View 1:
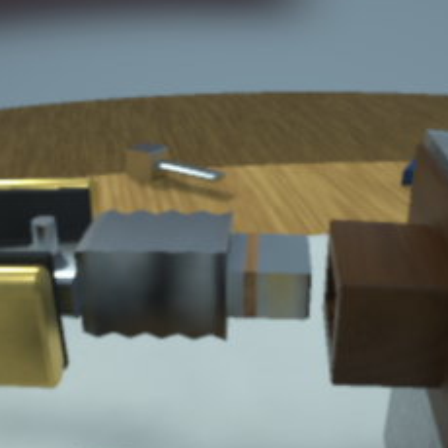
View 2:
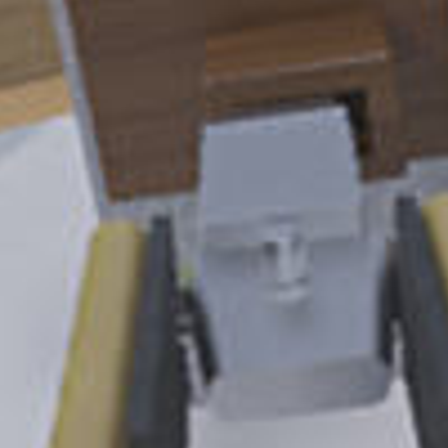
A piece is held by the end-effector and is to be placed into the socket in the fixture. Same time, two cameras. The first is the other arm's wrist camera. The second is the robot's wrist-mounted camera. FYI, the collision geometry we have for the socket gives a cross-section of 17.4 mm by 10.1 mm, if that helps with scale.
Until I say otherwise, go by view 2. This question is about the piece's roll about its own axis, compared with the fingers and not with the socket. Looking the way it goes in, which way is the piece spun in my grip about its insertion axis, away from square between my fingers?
Counterclockwise
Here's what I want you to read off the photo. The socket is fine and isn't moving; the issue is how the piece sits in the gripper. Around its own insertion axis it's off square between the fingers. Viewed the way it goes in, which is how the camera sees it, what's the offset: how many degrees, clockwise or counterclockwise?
4 degrees counterclockwise
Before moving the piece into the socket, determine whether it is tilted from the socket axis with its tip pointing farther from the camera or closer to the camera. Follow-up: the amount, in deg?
0°
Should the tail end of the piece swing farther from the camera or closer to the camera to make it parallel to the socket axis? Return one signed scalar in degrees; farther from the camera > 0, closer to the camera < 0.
0
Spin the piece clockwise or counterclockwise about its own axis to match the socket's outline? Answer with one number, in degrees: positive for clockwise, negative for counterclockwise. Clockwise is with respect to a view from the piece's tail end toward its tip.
0
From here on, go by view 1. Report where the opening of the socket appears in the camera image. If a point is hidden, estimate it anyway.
(330, 297)
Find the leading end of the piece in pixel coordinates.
(308, 275)
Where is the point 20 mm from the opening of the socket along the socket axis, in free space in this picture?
(207, 293)
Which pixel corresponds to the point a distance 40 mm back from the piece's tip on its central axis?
(72, 271)
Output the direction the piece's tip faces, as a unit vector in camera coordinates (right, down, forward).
[1.00, 0.03, 0.01]
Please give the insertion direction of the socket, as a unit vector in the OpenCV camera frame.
[1.00, 0.03, 0.02]
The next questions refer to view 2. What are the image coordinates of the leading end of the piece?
(278, 130)
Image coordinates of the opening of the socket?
(306, 130)
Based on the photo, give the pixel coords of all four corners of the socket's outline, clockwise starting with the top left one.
(236, 105), (366, 87), (374, 155), (247, 173)
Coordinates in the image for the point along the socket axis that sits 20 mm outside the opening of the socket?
(314, 198)
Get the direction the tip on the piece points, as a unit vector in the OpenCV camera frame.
[-0.01, -0.41, 0.91]
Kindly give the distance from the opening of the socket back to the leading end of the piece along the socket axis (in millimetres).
3.5 mm
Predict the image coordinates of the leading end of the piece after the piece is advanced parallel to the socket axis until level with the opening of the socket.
(277, 120)
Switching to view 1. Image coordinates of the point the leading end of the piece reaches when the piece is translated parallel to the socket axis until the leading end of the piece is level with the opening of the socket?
(330, 276)
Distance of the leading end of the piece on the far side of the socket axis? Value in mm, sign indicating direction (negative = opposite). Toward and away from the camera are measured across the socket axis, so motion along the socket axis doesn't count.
2.2
